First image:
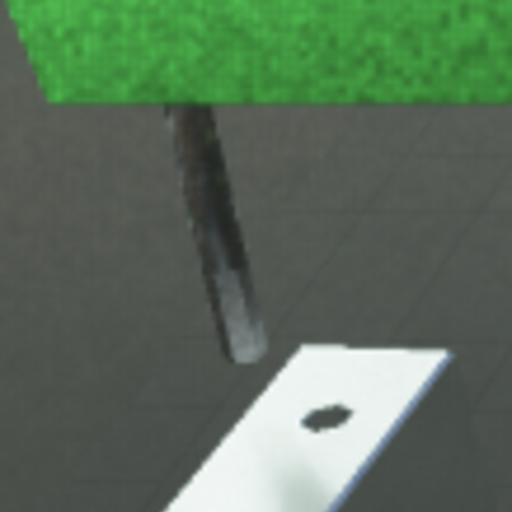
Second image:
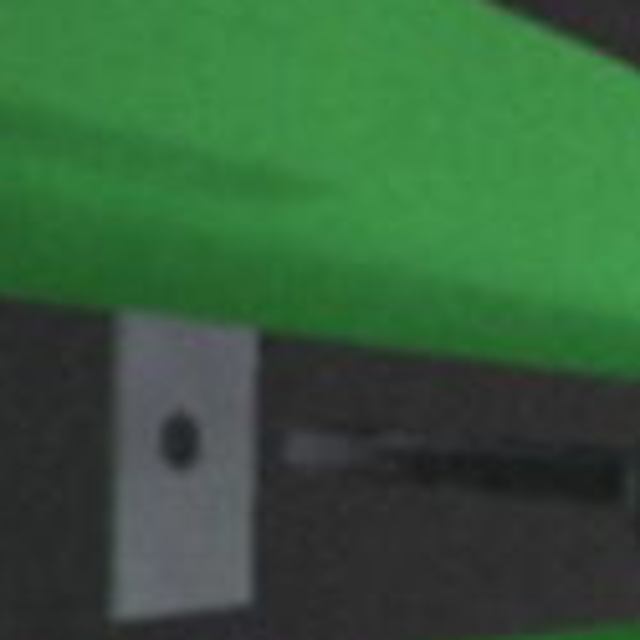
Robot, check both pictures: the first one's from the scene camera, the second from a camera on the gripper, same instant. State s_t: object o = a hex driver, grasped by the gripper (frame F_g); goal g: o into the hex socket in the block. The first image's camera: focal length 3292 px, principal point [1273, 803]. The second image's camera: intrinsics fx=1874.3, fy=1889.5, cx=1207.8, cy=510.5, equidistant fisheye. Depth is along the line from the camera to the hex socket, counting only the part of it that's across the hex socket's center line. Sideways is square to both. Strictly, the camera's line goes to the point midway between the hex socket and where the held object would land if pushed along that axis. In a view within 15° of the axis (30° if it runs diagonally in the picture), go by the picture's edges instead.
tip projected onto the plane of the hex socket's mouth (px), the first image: [265, 413]

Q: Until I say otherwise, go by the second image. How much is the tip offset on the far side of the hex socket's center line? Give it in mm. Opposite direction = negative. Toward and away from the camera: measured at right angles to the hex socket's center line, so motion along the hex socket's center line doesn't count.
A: 6.7

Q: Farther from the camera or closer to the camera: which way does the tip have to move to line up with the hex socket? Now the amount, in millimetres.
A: 6.7 mm closer
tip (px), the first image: [246, 355]
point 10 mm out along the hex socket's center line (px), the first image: [299, 328]
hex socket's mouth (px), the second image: [183, 440]
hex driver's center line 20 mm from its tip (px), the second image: [494, 465]
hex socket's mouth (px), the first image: [326, 417]
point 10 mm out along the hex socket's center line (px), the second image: [276, 443]

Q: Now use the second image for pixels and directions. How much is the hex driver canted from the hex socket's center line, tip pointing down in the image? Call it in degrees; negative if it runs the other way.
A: -3

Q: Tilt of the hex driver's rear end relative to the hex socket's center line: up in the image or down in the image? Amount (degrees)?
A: 3 degrees down

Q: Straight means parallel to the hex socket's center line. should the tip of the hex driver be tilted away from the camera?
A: no

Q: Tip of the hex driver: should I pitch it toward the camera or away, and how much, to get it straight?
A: Toward, 3°
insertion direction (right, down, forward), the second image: [-0.98, -0.04, 0.21]
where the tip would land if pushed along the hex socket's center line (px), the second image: [238, 442]
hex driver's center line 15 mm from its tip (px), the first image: [212, 214]

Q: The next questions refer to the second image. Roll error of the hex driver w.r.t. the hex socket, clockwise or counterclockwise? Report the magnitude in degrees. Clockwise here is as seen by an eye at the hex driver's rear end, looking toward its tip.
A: Can't tell exactly from this view: probably between 13 degrees clockwise and 16 degrees counterclockwise. A closer look or another angle would help.
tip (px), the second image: [298, 445]

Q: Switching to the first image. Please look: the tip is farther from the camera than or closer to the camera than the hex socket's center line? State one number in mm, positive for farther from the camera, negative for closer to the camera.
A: 3.9

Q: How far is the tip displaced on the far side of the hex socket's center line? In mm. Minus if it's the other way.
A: 3.9

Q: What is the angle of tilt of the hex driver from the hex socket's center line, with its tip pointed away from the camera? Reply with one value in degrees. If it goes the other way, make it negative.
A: -1
